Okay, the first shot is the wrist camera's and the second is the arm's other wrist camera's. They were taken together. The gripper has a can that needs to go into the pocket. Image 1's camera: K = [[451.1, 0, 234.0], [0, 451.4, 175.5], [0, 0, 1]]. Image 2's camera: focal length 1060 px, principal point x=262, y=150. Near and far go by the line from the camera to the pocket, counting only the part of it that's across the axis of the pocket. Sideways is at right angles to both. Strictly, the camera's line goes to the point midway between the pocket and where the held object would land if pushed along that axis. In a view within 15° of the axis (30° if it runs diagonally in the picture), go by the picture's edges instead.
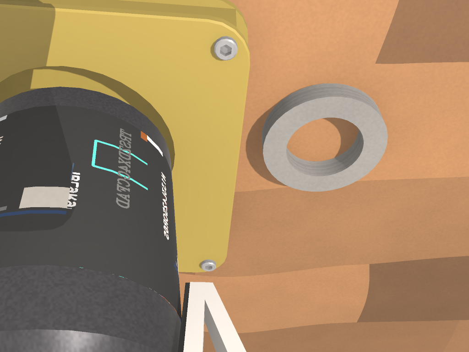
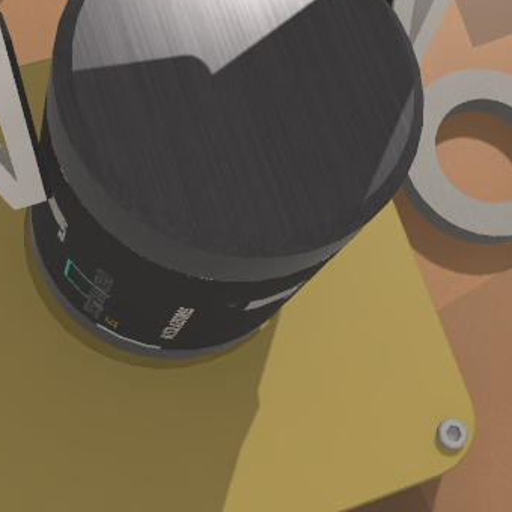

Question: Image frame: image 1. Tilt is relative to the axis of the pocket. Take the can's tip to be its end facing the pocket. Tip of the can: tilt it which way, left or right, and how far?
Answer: 7° to the right

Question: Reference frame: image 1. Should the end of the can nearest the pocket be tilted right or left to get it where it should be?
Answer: right

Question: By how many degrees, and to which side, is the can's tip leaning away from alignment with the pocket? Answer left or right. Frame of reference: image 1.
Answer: 7 degrees, left
